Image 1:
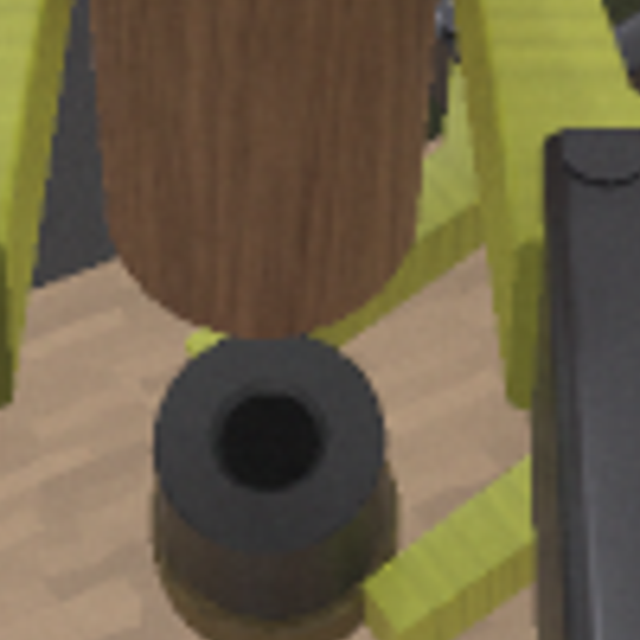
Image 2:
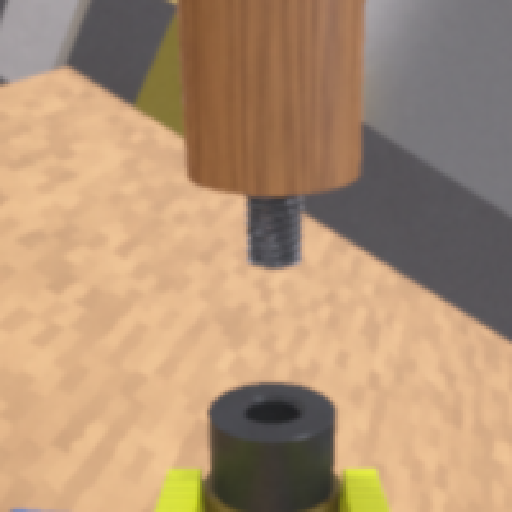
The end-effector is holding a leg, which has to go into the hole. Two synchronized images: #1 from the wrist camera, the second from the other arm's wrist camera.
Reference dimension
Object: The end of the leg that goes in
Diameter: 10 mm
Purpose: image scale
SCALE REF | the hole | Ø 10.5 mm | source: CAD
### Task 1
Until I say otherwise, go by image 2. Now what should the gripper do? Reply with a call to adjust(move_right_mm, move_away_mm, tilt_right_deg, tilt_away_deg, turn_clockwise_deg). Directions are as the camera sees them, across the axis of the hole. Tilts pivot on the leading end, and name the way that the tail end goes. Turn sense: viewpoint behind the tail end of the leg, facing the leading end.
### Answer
adjust(-0.4, 0.8, 1, 2, 0)
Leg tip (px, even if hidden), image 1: (262, 283)
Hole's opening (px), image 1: (268, 435)
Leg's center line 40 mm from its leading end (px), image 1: (263, 28)
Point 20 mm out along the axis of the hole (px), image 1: (261, 339)
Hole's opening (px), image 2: (272, 408)
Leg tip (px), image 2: (274, 260)
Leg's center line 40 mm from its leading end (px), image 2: (270, 8)
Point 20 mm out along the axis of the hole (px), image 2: (272, 309)
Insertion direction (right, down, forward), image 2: [0.00, 0.89, 0.46]
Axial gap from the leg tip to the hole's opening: 29 mm
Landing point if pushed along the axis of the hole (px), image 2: (274, 410)
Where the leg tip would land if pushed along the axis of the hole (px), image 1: (273, 428)
